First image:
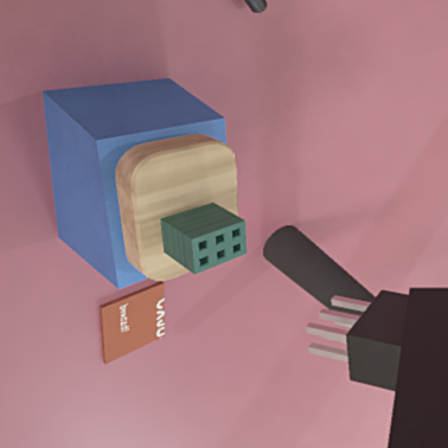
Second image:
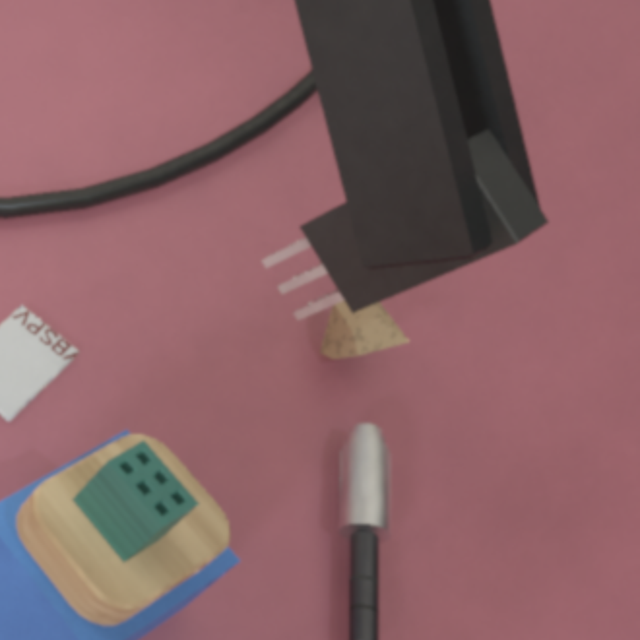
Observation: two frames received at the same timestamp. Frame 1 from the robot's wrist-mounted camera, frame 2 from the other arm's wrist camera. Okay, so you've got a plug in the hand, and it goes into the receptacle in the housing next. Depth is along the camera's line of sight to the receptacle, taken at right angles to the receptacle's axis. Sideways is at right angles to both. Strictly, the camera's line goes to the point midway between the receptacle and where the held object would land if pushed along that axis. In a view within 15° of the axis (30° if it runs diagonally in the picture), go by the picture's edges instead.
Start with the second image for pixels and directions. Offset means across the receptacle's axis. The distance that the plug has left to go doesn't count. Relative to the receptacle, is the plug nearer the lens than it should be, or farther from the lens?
Farther
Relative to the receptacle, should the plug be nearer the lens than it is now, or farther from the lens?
Nearer
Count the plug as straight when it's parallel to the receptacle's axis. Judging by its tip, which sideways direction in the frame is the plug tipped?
Left
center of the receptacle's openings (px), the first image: [220, 246]
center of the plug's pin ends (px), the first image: [322, 323]
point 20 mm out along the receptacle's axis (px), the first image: [264, 274]
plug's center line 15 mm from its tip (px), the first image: [385, 336]
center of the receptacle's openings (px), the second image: [153, 482]
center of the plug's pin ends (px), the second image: [289, 284]
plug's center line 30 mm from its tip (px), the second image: [451, 208]
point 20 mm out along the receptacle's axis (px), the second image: [204, 431]
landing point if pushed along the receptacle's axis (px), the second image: [145, 437]
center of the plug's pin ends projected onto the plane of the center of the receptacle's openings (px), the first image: [190, 237]
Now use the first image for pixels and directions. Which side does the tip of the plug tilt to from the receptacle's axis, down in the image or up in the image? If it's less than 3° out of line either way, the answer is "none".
down
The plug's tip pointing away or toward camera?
toward
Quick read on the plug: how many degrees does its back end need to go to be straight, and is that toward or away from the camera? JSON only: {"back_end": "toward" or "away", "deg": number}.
{"back_end": "toward", "deg": 7}
